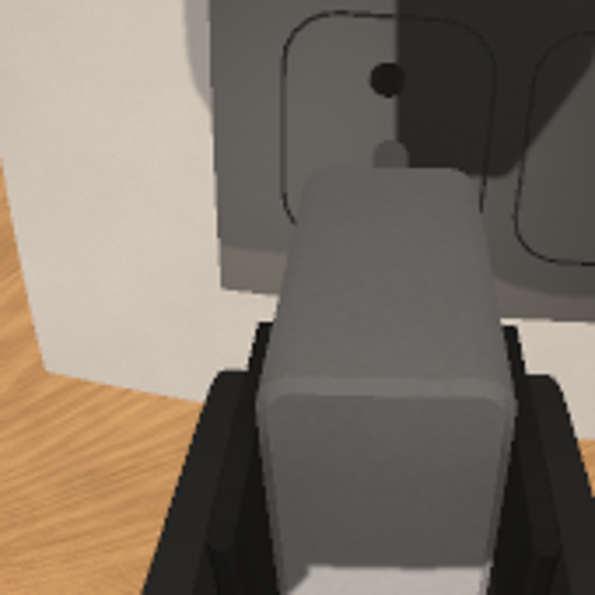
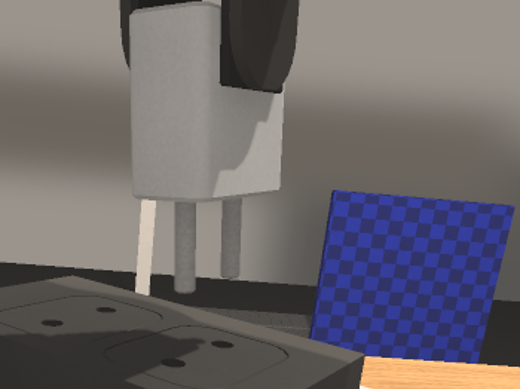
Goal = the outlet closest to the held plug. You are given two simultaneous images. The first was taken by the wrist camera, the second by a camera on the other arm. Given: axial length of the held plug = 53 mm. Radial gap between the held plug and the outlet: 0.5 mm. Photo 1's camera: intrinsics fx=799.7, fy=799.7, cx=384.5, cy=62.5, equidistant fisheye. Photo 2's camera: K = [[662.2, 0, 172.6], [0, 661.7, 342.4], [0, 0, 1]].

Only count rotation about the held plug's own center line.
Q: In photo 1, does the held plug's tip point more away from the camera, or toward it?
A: away

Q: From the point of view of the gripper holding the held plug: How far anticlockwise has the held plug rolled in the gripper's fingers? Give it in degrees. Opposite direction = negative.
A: 0.0
